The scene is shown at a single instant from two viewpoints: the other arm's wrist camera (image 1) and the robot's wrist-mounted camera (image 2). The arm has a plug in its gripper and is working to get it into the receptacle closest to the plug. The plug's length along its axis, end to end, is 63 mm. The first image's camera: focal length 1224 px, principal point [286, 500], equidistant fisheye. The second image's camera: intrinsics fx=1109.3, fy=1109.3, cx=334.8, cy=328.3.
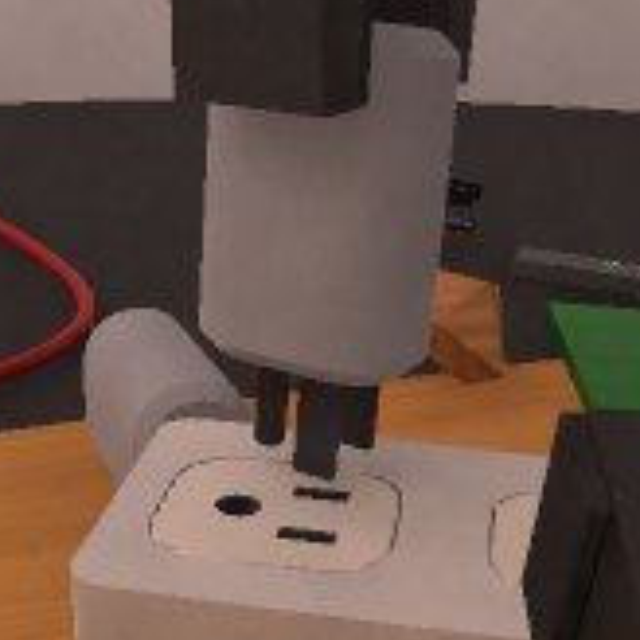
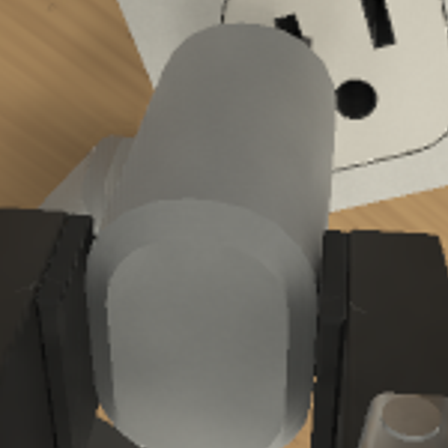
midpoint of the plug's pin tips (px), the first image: [303, 451]
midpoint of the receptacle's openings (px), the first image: [278, 509]
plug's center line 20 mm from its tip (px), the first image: [313, 324]
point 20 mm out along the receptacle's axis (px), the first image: [284, 378]
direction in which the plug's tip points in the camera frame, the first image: [-0.07, 0.89, 0.45]
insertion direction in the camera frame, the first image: [-0.04, 0.89, 0.46]
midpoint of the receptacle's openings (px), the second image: [344, 63]
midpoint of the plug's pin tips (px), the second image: [260, 87]
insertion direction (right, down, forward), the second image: [0.02, -0.62, 0.78]
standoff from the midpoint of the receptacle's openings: 4 mm
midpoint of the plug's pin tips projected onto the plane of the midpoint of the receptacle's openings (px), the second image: [262, 75]
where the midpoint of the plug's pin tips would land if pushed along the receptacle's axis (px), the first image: [302, 474]
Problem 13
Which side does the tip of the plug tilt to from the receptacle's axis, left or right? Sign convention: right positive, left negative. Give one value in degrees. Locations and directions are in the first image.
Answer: -2
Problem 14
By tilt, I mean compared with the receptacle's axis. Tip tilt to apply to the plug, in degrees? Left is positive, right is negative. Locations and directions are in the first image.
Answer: -2°
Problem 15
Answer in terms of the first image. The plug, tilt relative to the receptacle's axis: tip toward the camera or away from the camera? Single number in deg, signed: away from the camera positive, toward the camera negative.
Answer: -1
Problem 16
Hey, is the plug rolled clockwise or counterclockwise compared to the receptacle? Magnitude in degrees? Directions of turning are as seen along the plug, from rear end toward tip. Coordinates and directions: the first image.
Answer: clockwise, 19 deg
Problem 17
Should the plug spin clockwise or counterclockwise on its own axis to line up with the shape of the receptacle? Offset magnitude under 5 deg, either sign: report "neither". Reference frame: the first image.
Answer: counterclockwise
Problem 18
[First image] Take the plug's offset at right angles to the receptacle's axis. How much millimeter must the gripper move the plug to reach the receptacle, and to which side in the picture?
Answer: 3 mm to the left
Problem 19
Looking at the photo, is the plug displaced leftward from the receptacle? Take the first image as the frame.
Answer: No
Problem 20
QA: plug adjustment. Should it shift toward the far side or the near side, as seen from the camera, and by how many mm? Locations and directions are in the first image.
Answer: Near side, 12 mm
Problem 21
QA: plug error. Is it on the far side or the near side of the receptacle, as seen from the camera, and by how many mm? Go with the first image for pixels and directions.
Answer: Far side, 12 mm
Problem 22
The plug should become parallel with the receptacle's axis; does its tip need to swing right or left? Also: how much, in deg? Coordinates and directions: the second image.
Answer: left, 1 deg
